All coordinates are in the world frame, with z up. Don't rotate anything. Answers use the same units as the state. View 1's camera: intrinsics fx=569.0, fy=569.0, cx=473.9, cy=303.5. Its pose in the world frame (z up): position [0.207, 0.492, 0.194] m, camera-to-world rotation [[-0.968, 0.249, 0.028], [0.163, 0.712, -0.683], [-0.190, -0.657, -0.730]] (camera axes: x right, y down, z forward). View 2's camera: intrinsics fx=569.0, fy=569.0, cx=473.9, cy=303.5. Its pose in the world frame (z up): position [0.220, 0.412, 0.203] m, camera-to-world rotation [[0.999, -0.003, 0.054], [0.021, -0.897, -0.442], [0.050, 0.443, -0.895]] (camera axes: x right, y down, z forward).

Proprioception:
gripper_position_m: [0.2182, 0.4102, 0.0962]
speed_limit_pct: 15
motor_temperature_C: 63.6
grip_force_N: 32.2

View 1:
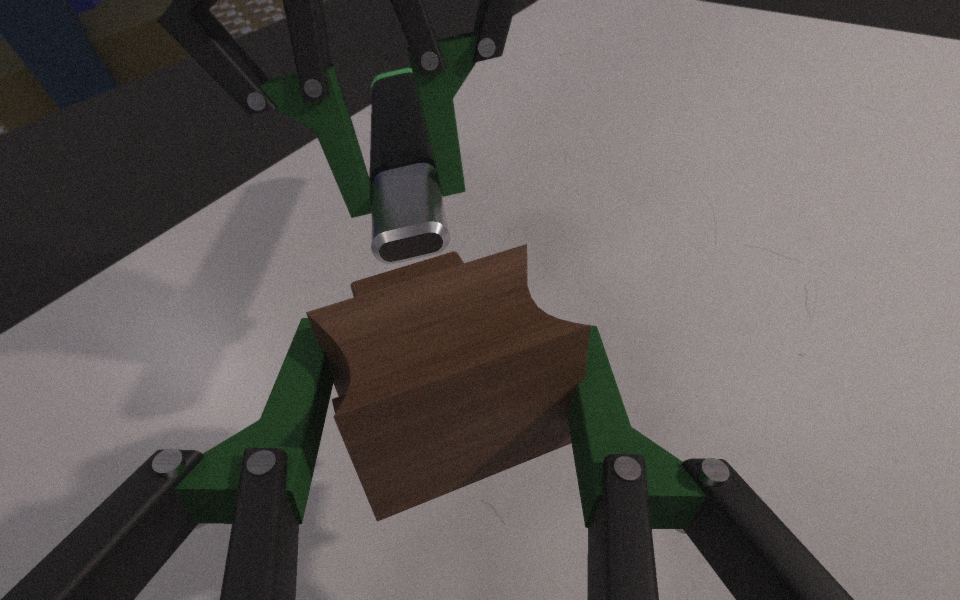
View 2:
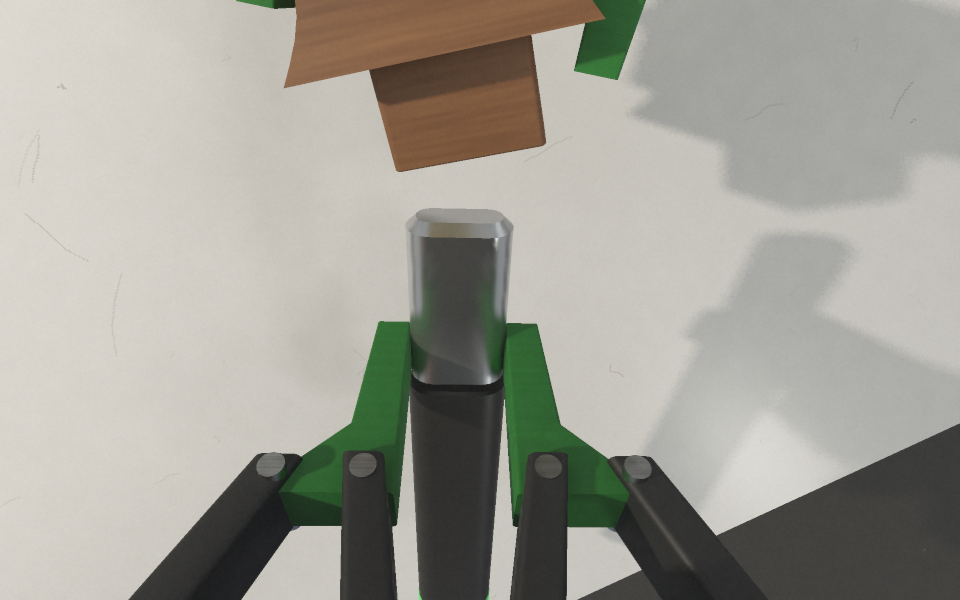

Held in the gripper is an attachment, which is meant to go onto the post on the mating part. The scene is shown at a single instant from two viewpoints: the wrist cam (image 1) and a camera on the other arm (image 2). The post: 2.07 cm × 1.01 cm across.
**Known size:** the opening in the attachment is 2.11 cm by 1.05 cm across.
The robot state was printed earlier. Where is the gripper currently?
[0.2182, 0.4102, 0.0962]
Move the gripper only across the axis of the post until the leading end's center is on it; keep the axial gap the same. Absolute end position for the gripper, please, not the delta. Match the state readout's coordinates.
[0.2158, 0.4094, 0.1012]
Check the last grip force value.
32.2 N
